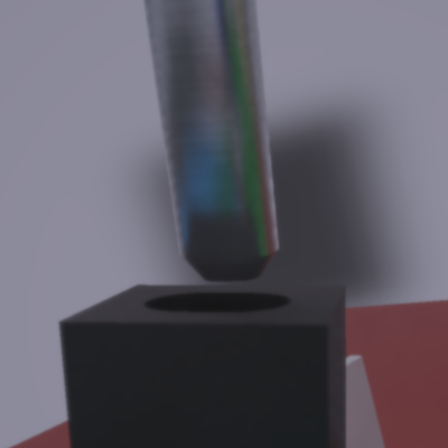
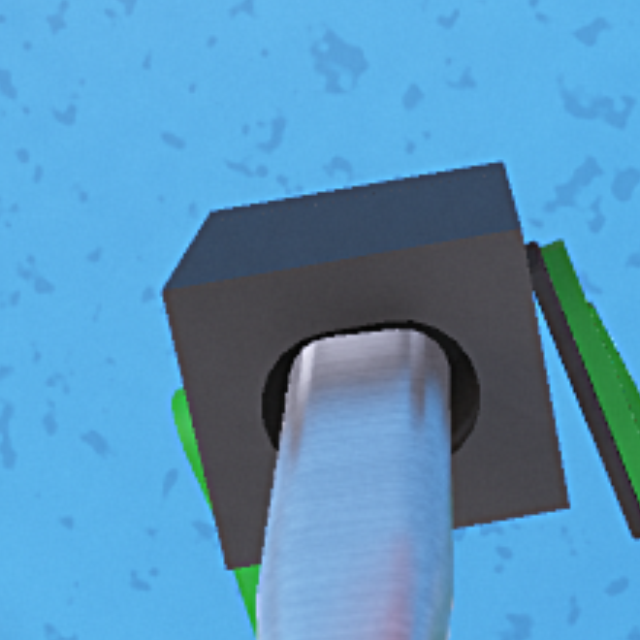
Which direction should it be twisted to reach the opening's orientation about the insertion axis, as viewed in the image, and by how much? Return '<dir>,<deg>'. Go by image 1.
counterclockwise,3
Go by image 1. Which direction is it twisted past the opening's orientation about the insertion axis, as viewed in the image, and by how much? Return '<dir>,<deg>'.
clockwise,3
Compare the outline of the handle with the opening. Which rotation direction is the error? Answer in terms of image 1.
Clockwise
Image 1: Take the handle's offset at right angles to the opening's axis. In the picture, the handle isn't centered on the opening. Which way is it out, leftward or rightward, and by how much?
Rightward, 2.2 mm
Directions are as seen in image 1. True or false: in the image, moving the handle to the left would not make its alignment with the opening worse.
True
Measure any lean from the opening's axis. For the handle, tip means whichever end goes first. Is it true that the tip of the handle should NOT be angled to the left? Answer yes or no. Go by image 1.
no
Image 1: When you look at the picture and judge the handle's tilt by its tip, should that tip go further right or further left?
The tip should go further left.
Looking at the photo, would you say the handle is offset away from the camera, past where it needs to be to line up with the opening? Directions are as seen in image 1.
Yes
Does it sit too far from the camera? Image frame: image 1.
Yes.
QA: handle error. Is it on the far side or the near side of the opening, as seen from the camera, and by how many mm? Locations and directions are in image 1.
Far side, 4.7 mm
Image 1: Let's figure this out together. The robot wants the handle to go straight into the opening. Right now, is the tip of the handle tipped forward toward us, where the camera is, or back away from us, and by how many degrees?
Back away from us, 9 degrees.
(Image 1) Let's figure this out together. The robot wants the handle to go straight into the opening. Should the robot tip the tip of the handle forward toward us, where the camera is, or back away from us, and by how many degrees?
Forward toward us, 9 degrees.
